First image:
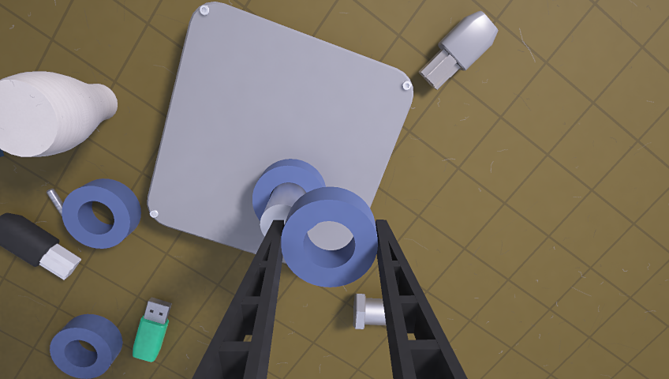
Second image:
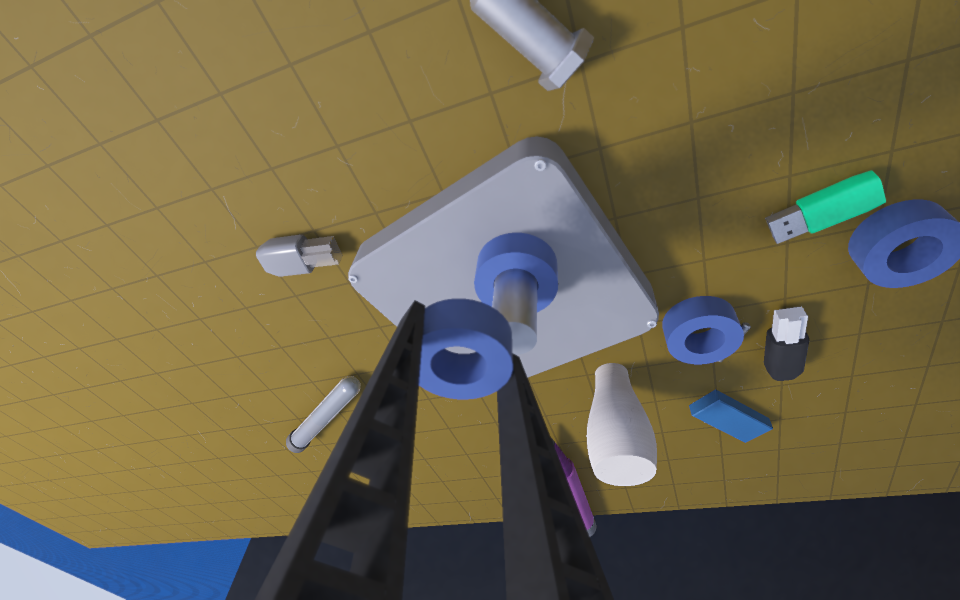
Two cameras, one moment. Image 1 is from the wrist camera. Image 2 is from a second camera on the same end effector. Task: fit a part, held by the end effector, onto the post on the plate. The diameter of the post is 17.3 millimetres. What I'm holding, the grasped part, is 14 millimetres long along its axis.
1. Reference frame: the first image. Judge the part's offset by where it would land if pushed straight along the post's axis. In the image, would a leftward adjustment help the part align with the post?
Yes
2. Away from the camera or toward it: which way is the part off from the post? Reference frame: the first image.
toward
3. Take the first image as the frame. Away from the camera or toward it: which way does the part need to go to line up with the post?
away
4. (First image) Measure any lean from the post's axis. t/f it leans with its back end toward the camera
false
